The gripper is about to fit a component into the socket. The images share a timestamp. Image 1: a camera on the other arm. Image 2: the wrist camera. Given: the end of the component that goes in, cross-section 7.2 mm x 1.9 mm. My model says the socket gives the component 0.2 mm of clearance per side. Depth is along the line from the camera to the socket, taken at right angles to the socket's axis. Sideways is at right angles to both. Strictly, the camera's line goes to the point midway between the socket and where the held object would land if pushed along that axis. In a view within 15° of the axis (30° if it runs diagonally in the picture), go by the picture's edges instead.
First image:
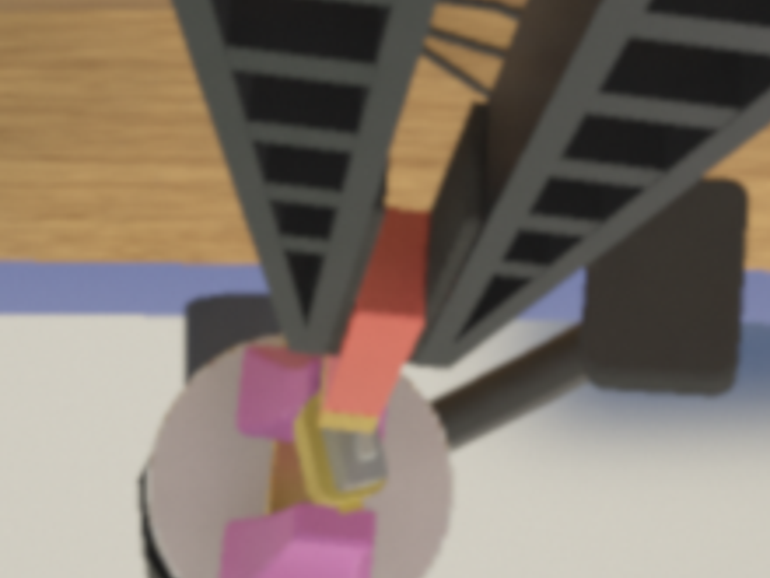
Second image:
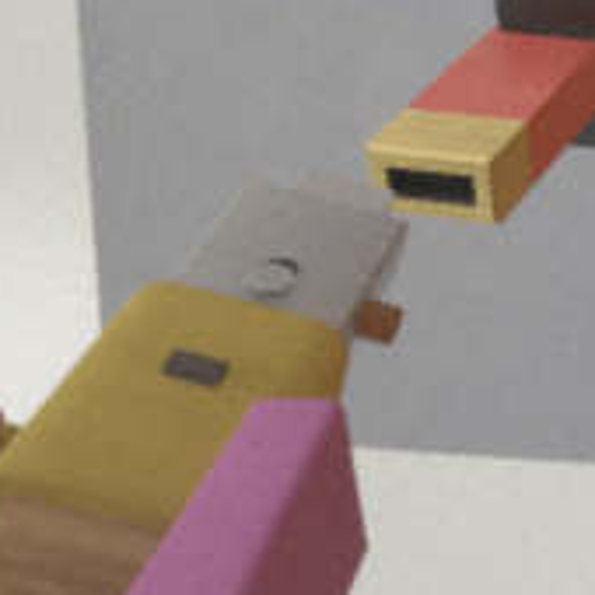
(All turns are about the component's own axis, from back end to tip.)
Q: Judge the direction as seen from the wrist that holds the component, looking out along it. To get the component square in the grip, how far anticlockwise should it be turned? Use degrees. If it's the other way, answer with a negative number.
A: 19
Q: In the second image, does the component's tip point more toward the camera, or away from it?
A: away
